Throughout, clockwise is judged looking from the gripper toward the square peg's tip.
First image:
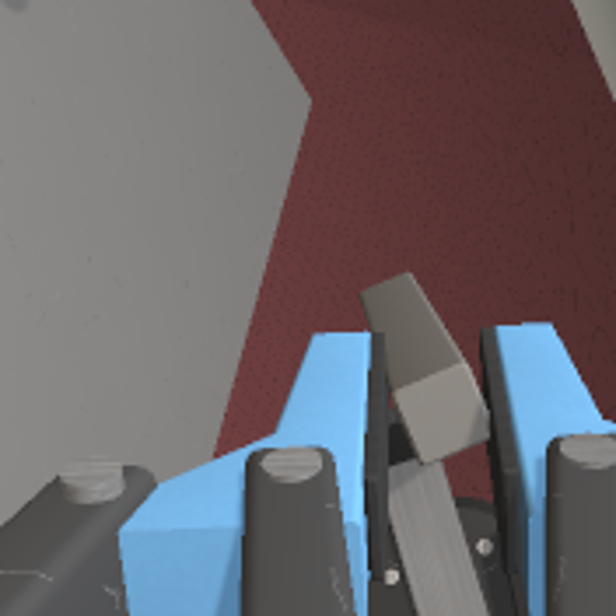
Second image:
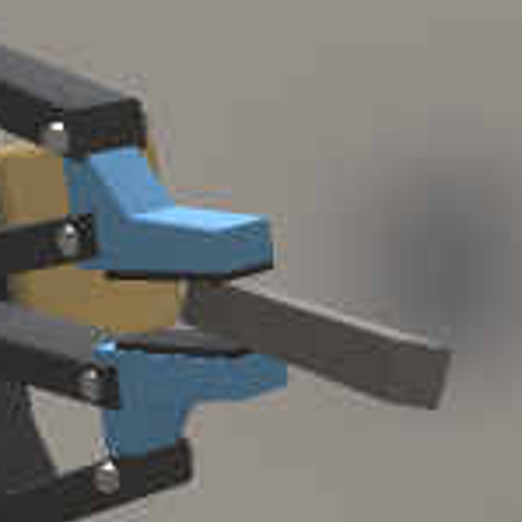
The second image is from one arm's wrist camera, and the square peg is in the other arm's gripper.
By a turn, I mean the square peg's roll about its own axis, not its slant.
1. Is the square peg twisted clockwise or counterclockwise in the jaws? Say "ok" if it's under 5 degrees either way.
Counterclockwise
